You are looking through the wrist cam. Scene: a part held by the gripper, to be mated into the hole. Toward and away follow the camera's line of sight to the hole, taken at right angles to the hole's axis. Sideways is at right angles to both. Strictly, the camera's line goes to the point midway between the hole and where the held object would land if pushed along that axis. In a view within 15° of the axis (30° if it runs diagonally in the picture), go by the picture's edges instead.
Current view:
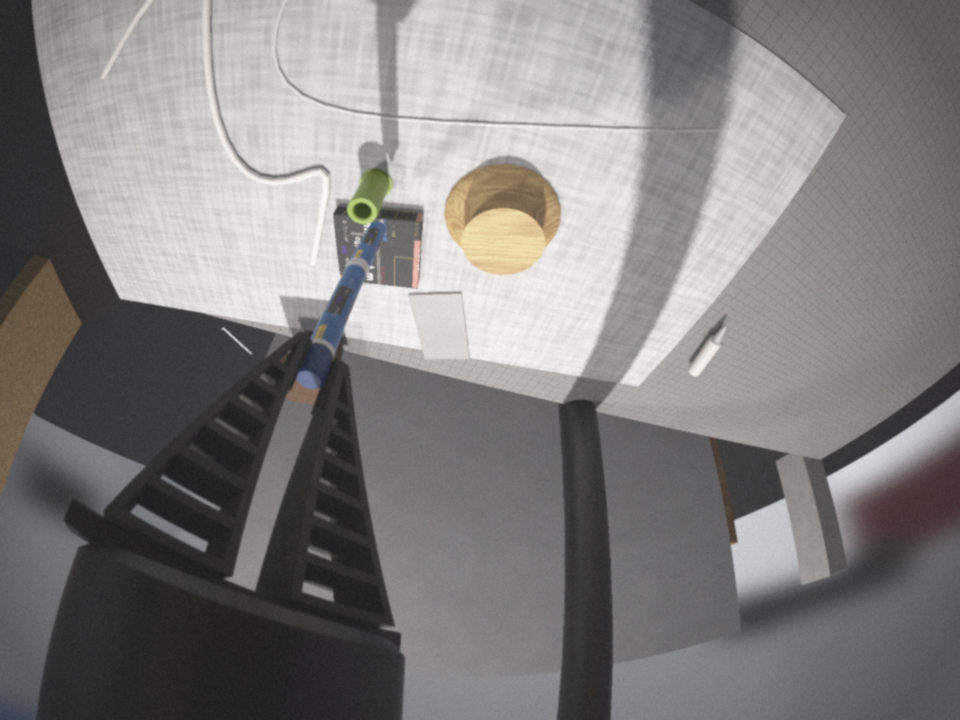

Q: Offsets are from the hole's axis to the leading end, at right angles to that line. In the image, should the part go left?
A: Yes
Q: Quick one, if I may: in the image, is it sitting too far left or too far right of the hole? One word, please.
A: right
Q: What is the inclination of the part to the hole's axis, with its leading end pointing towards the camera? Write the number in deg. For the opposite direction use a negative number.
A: -9
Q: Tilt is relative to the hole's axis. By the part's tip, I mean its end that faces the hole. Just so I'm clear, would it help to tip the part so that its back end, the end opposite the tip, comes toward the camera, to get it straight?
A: No
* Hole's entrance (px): (362, 211)
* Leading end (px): (382, 219)
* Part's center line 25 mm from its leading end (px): (373, 237)
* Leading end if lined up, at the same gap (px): (361, 211)
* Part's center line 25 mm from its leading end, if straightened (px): (373, 243)
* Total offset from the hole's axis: 13.4 mm
